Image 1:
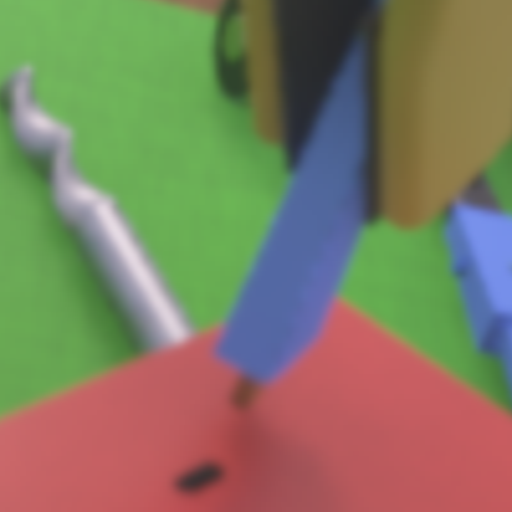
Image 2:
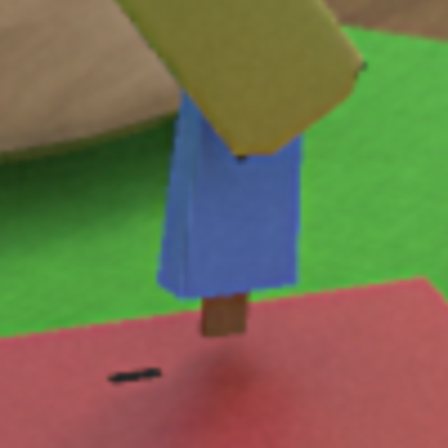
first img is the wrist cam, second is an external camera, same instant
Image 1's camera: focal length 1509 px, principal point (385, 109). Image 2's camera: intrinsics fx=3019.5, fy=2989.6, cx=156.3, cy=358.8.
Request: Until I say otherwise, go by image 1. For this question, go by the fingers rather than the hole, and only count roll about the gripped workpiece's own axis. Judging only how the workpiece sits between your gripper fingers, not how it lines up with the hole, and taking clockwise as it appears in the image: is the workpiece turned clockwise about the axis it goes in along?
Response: No
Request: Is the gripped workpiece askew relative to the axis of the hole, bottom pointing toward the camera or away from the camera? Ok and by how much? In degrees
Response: Toward, 7 degrees
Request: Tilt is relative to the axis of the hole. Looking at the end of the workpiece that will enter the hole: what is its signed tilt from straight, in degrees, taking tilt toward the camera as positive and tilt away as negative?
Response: 7°
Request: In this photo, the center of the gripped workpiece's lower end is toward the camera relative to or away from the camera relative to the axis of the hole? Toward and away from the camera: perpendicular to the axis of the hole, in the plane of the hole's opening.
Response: Away
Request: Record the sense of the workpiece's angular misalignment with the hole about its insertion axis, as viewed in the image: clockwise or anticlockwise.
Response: anticlockwise
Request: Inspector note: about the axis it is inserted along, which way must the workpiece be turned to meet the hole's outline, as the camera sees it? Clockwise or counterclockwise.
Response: clockwise
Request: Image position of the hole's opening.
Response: (199, 478)
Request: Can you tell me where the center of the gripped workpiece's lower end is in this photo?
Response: (244, 397)
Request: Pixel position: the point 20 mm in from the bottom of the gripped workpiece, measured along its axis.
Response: (344, 165)
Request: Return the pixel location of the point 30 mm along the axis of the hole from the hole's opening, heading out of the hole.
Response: (337, 107)
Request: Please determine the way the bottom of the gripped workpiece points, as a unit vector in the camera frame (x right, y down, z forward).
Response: [-0.39, 0.89, 0.26]
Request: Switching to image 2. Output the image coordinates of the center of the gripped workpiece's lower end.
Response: (222, 333)
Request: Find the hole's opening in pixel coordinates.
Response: (135, 375)
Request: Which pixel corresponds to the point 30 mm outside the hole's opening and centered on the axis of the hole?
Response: (116, 49)
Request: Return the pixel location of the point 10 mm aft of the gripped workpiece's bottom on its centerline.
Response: (231, 227)
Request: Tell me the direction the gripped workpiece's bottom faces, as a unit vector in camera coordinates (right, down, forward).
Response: [-0.07, 0.92, 0.38]
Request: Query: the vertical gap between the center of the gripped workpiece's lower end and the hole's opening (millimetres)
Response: 1.2 mm
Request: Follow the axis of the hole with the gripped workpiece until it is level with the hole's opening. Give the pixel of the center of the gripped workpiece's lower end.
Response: (223, 345)
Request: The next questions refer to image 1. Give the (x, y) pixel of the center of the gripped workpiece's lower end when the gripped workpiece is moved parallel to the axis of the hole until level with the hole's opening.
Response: (240, 410)
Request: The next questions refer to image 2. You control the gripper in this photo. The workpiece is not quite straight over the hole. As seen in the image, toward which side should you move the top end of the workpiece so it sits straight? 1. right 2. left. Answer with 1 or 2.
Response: 2
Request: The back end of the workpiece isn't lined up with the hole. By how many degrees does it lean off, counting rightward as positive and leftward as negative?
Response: +7°
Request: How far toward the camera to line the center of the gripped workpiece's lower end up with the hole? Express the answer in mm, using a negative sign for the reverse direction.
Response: 5.4
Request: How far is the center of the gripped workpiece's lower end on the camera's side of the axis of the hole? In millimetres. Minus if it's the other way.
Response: -5.4
